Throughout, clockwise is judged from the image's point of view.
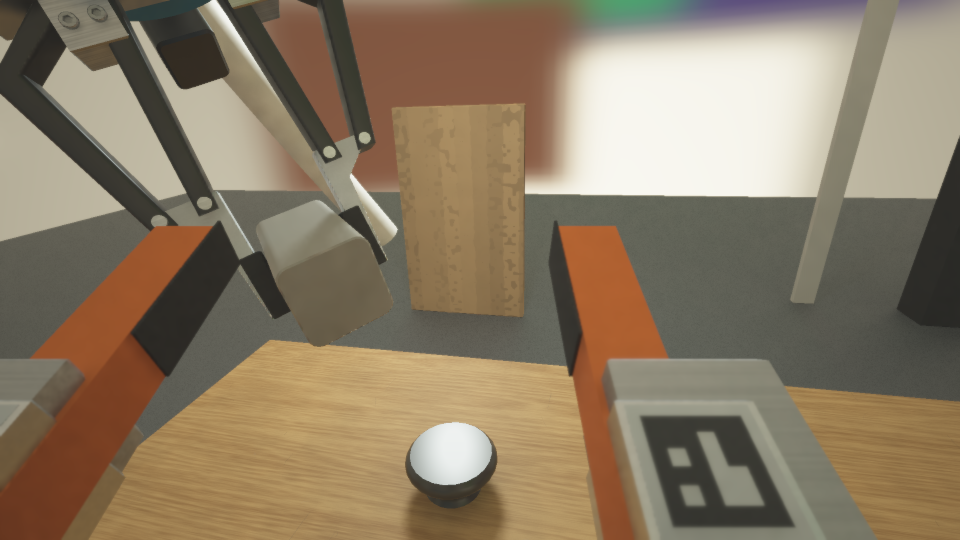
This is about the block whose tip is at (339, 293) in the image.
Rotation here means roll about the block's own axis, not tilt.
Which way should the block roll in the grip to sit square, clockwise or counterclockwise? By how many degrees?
2 deg counterclockwise

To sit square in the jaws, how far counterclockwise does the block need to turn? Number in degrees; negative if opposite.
+2
